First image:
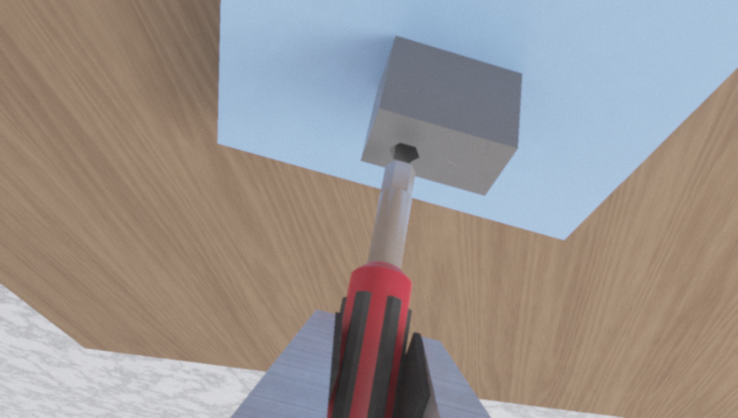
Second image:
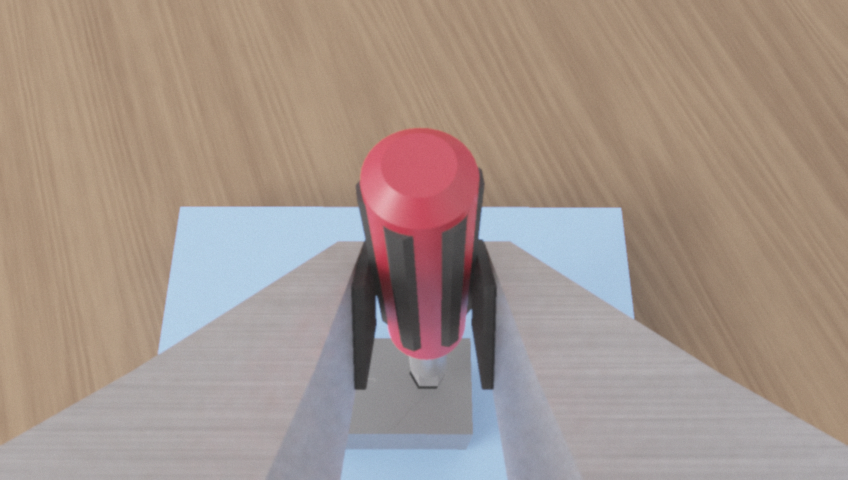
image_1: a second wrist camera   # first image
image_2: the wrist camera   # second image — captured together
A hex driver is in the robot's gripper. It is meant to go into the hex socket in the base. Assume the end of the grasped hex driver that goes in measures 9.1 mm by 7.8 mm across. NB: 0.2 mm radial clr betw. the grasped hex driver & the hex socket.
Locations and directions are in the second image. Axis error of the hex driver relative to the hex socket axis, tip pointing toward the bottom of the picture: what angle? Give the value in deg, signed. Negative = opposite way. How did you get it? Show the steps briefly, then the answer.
Tip at (428, 371)
50 mm back along its center line: (425, 295)
If it were straight, that would be at (430, 310)
The difference has a component of 14.3 px toward the top of the picture
At about 5.05 px/mm, that's 14.3 / 5.05 = 2.8 mm
Its back end leans asin(2.8 / 50) = 3° that way, so its tip points toward the bottom of the picture
=> 3

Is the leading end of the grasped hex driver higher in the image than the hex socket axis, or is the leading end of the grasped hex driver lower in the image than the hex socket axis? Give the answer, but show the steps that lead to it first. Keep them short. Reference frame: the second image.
Tip at (428, 371), hex socket at (427, 373)
Gap along the axis ≈ 6.4 mm
Pushed straight in, it lands at (428, 376)
Its miss has a component of 3.7 px toward the bottom of the picture
Scale that way ≈ 3.82 px/mm
Offset = 3.7 / 3.82 = 1.0 mm
=> lower

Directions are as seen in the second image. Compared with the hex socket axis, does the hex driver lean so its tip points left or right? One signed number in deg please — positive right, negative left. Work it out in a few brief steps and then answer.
Tip at (428, 371)
50 mm back along its center line: (425, 295)
If it were straight, that would be at (430, 310)
The difference has a component of 5.6 px left
At about 5.31 px/mm, that's 5.6 / 5.31 = 1.1 mm
Its back end leans asin(1.1 / 50) = 1° that way, so its tip points right
=> 1
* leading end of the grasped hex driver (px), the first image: (400, 167)
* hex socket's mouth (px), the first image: (404, 153)
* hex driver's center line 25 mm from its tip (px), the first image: (387, 244)
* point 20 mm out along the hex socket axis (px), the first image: (393, 208)
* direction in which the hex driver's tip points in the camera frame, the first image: [0.17, -0.85, 0.50]
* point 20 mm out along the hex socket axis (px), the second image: (427, 353)
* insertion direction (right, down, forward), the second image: [0.00, 0.40, 0.92]
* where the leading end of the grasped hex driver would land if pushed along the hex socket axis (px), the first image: (404, 150)

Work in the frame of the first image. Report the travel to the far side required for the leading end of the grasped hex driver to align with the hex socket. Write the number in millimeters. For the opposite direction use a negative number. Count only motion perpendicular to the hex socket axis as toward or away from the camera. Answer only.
1.0

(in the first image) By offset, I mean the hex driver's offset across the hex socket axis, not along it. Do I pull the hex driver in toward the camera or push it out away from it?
Push it out away from the camera, 1.0 mm.

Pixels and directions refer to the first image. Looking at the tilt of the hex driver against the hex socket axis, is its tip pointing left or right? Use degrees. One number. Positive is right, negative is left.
-1

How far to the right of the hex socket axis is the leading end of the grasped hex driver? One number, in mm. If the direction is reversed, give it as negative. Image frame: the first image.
-0.2
